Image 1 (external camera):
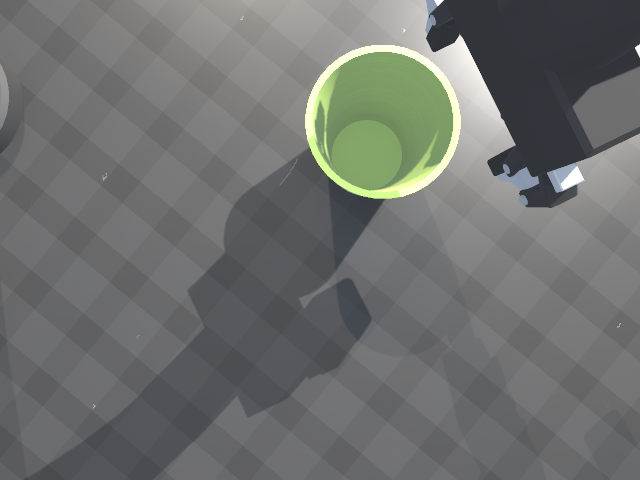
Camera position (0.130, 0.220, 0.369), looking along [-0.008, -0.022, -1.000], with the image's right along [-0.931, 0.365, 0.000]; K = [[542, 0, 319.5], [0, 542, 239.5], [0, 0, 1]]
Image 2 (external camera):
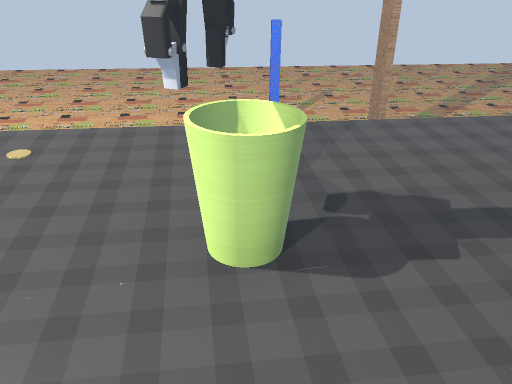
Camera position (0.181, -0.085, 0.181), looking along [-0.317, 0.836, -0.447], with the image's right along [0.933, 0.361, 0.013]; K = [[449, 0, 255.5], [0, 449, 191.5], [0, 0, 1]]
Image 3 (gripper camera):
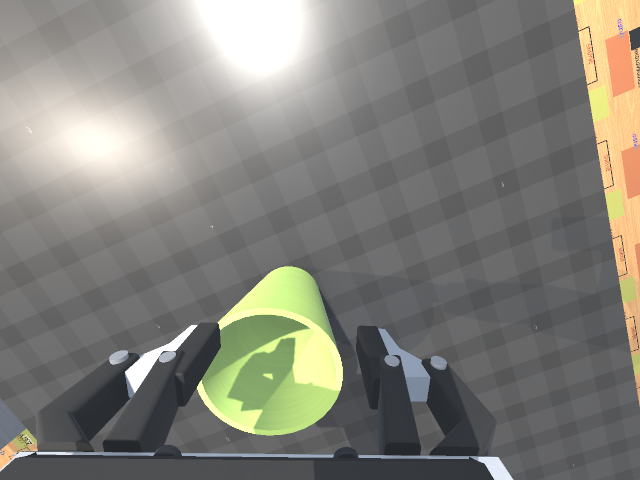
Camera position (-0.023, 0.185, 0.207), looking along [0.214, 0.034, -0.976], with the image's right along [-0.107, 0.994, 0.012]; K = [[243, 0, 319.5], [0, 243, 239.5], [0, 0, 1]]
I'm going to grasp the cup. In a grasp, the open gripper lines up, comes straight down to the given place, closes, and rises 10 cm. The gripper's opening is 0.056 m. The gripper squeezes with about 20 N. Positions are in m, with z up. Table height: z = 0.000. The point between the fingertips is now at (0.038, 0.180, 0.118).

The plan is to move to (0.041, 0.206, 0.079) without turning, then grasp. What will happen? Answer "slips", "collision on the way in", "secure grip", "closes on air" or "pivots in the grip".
collision on the way in

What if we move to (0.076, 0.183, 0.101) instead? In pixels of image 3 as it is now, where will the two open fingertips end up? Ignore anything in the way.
(238, 381) and (347, 383)

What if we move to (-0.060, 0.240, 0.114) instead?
(403, 93) and (561, 99)
